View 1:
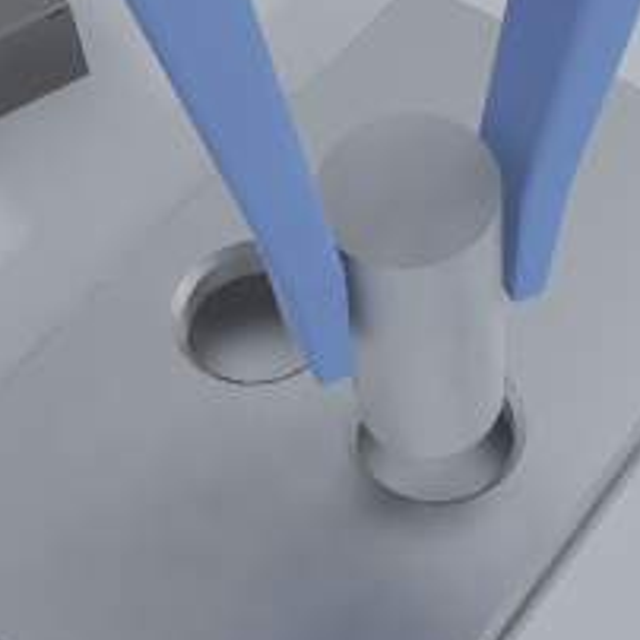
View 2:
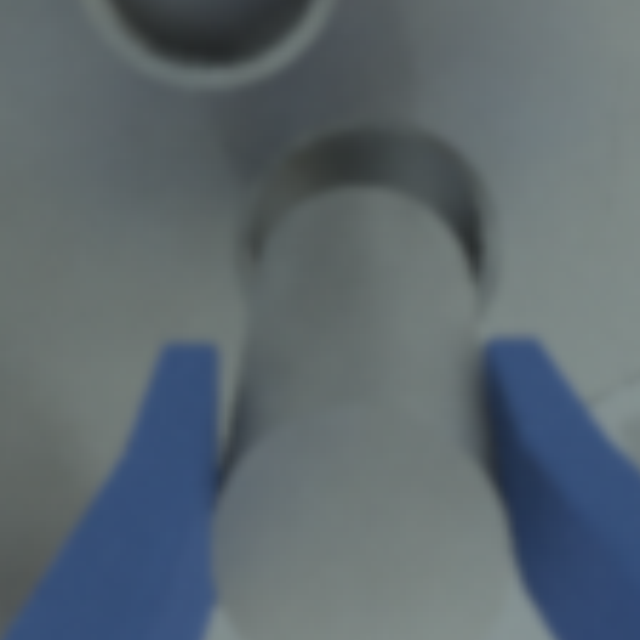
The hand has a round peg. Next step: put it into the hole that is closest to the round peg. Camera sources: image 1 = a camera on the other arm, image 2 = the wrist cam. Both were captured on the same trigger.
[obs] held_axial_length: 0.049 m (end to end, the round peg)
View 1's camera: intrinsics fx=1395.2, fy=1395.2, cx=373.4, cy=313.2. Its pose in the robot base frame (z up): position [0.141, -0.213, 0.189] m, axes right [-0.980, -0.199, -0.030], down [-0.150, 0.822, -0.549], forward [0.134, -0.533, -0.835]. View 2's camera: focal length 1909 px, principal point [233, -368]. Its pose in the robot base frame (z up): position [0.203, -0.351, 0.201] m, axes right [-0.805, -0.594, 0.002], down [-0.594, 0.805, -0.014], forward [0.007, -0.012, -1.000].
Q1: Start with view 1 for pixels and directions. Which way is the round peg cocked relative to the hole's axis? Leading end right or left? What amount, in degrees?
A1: Right, 3°
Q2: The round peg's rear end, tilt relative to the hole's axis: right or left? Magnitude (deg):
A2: Left, 3°
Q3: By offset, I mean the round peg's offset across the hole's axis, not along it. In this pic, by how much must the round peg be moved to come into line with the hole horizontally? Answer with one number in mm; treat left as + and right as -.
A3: -1 mm
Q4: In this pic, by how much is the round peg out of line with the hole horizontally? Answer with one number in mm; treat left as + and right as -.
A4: +1 mm
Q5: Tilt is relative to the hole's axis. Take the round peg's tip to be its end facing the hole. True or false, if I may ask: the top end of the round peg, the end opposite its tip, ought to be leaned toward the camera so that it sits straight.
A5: False
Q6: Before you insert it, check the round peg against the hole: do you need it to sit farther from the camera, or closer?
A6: Farther
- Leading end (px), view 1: [429, 390]
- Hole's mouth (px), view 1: [434, 422]
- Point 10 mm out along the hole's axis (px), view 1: [435, 387]
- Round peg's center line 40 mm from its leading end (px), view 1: [411, 233]
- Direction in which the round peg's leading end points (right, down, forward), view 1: [0.08, 0.50, 0.86]
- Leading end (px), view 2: [363, 294]
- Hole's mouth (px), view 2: [367, 250]
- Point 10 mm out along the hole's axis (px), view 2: [375, 283]
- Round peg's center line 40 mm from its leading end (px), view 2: [360, 492]
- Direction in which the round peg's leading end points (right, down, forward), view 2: [0.07, -0.02, 1.00]
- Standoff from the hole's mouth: 11 mm
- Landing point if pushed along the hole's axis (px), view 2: [355, 256]
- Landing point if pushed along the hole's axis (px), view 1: [428, 429]
